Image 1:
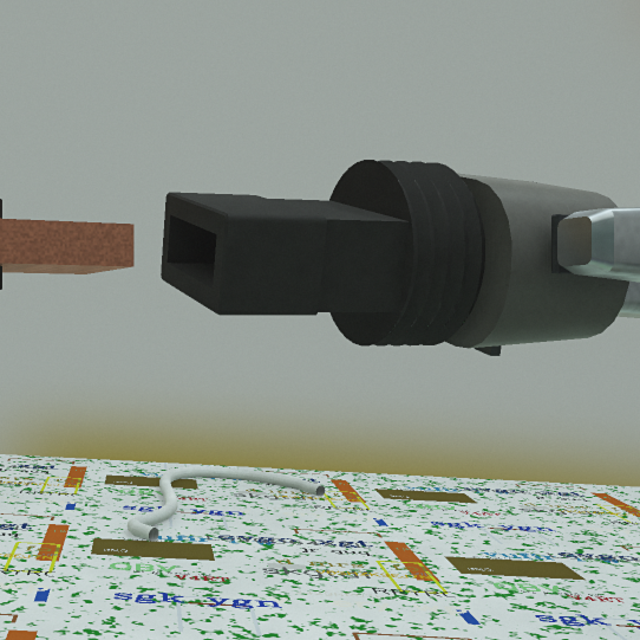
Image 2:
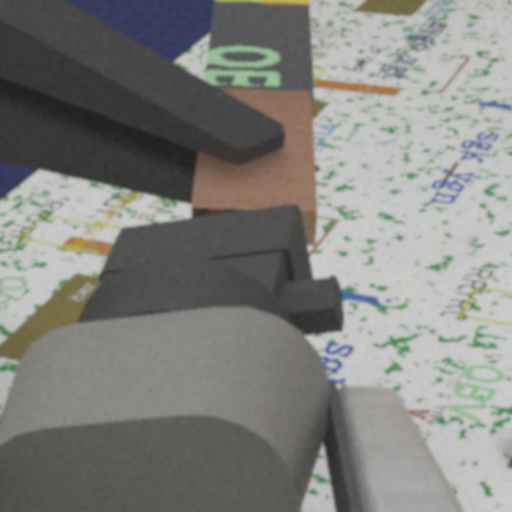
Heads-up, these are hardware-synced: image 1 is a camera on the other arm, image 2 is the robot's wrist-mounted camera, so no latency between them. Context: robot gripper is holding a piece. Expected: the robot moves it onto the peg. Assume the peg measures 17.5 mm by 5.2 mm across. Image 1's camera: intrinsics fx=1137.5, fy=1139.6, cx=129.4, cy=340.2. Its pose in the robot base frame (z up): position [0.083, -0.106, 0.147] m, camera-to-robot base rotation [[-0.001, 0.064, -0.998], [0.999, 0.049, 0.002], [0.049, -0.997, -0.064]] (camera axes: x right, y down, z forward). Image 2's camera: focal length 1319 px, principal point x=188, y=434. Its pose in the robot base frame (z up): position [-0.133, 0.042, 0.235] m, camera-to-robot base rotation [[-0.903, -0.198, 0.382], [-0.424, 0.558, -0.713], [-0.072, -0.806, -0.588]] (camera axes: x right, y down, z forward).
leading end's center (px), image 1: x=190, y=249
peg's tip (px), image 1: x=108, y=250
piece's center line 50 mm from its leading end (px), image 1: x=526, y=256
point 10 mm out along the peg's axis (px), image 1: x=178, y=252
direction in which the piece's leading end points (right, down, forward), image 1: [-0.96, 0.00, -0.27]
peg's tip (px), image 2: x=253, y=226
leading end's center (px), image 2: x=217, y=256
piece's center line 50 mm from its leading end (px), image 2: x=144, y=478
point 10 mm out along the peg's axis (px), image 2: x=252, y=260
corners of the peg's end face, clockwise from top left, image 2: x=191, y=207, x=317, y=211, x=315, y=245, x=190, y=241
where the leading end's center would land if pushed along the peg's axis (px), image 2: x=219, y=225
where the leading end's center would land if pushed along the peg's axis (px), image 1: x=121, y=247
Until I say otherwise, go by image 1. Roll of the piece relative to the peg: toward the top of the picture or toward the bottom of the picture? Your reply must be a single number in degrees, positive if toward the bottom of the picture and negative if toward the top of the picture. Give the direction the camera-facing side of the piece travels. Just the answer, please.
13
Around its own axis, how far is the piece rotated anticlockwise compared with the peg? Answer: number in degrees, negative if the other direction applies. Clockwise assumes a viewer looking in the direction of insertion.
13
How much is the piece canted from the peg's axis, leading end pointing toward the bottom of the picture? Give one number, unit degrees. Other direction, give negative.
1
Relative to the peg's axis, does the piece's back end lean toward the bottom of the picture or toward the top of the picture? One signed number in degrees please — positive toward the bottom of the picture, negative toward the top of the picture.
-1
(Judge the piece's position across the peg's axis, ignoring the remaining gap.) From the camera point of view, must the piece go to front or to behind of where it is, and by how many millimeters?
To behind, 5 mm
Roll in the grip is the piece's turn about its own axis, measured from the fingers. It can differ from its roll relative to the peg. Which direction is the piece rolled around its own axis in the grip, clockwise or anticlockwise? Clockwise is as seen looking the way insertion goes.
anticlockwise
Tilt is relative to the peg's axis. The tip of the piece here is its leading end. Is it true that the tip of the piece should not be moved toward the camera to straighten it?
No
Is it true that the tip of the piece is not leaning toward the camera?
Yes
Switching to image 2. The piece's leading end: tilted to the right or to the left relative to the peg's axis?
right
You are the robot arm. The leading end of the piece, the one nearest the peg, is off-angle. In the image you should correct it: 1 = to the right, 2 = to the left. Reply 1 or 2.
2
